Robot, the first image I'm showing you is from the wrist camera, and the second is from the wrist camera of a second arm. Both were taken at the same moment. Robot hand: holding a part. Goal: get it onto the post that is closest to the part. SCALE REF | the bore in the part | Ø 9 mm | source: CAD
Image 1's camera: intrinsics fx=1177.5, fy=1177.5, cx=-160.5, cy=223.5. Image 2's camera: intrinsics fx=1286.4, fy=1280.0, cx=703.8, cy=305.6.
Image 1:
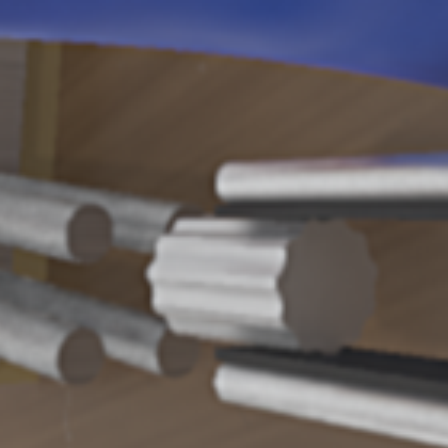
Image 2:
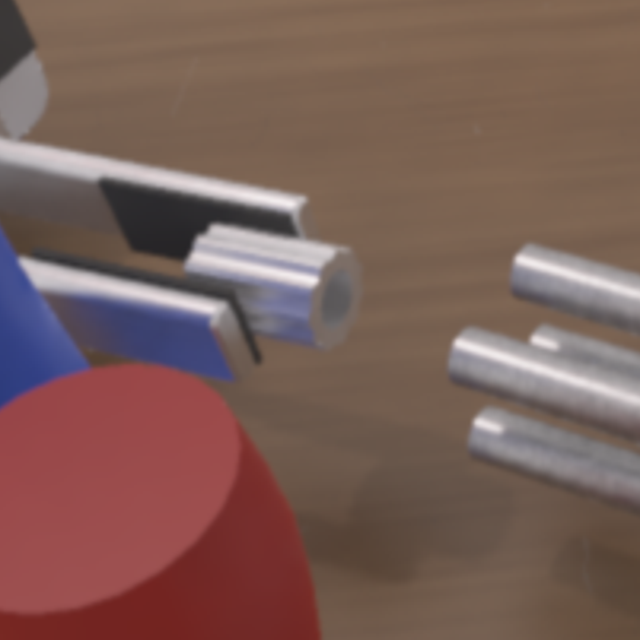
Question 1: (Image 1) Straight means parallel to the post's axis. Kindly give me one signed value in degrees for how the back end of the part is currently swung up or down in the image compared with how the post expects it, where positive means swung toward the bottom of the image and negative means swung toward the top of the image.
-6°
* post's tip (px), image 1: (89, 233)
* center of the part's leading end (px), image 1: (197, 276)
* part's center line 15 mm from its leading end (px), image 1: (289, 283)
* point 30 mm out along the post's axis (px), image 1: (241, 265)
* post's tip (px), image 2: (464, 355)
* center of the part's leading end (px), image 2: (337, 299)
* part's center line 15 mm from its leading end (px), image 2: (247, 280)
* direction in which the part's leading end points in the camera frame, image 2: [0.96, 0.19, -0.21]
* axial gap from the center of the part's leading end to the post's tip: 23.0 mm
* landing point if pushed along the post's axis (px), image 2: (472, 342)
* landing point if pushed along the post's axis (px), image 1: (86, 250)
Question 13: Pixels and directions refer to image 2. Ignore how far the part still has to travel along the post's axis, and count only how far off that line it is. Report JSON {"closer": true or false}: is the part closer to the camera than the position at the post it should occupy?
{"closer": false}
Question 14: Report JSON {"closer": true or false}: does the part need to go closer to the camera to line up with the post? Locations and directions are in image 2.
{"closer": true}
